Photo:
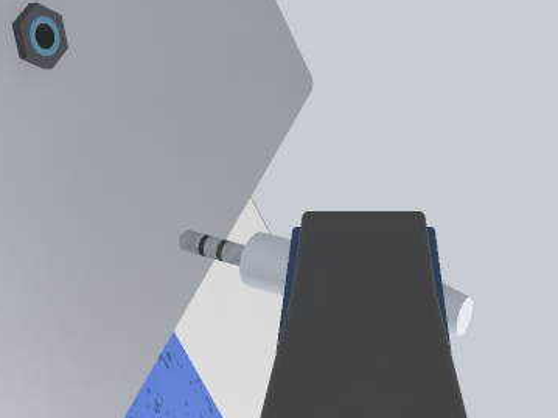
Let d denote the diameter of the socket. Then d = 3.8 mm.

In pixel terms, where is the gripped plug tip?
(183, 239)
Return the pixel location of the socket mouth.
(44, 36)
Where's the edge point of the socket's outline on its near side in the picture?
(34, 34)
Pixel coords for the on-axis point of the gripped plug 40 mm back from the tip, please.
(403, 299)
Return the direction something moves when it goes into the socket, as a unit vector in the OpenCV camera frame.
[-0.87, -0.11, 0.48]
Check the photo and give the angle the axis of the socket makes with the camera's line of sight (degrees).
43 degrees
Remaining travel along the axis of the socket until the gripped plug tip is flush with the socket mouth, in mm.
11.7 mm
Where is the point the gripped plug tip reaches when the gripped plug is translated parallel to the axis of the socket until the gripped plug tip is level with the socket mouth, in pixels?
(129, 234)
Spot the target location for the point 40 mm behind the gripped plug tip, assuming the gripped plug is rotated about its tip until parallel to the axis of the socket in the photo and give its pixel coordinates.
(400, 262)
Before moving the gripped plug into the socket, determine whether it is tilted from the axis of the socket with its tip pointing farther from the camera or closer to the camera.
closer
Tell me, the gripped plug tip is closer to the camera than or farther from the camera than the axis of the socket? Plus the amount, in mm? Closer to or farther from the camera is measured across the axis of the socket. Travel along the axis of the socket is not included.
farther, 18.6 mm
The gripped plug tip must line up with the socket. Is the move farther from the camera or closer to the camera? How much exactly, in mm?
closer, 18.6 mm
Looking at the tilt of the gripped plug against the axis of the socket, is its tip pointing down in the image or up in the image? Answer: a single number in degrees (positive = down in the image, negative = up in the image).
-8
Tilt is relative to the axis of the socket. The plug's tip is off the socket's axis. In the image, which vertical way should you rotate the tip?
Down
